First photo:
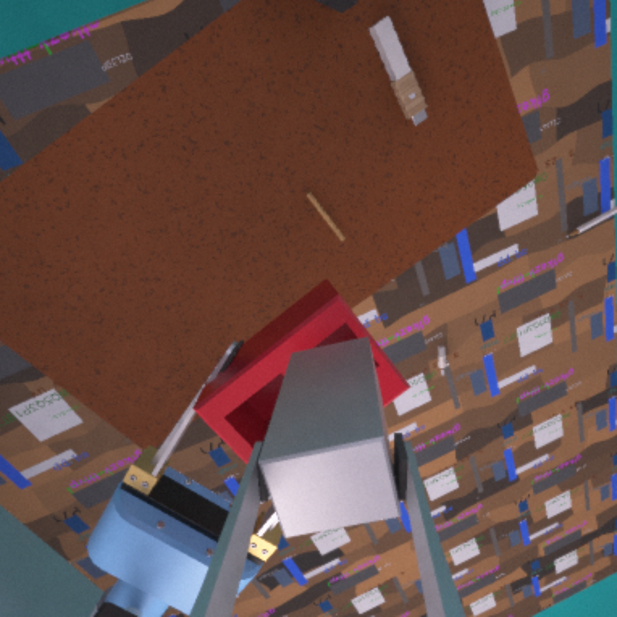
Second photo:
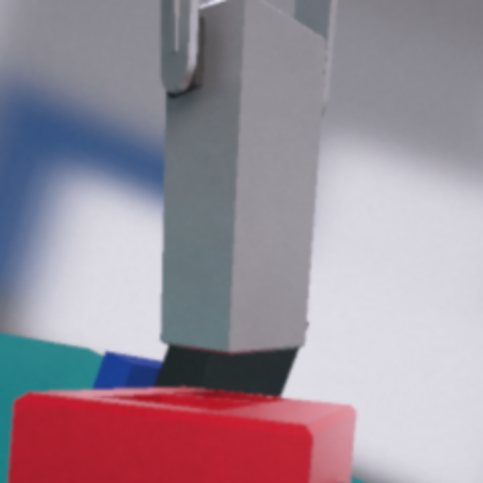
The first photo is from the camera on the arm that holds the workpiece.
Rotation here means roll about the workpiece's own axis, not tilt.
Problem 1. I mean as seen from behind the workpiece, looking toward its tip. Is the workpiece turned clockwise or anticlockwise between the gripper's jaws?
anticlockwise
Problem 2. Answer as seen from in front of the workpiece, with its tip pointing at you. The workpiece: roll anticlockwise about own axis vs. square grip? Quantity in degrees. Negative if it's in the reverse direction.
-12
